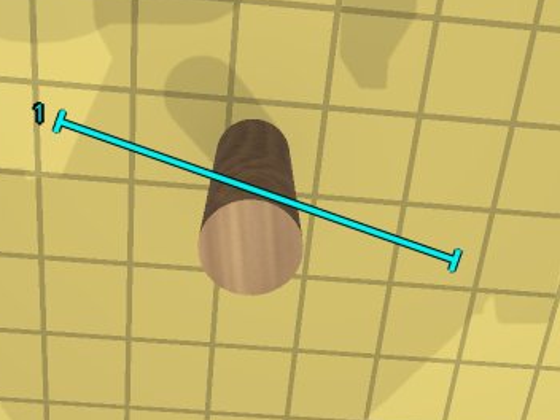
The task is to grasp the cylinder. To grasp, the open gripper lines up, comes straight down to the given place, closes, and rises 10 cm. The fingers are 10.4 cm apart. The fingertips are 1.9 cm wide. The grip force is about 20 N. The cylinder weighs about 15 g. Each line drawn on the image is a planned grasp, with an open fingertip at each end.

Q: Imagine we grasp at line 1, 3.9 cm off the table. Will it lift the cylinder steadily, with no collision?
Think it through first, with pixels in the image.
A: Open fingertips: (59, 121) and (455, 260)
Way in: clear.
The fingers overlap it by 2.7 cm from their tips.
Width at the pads: 2.1 cm
Once gripped, the pads press on it head-on.
Weight: about 15 g
Center of mass: (252, 193), 0.4 cm horizontally from the middle of where it's gripped
The pads can hold that.
Answer: Yes.
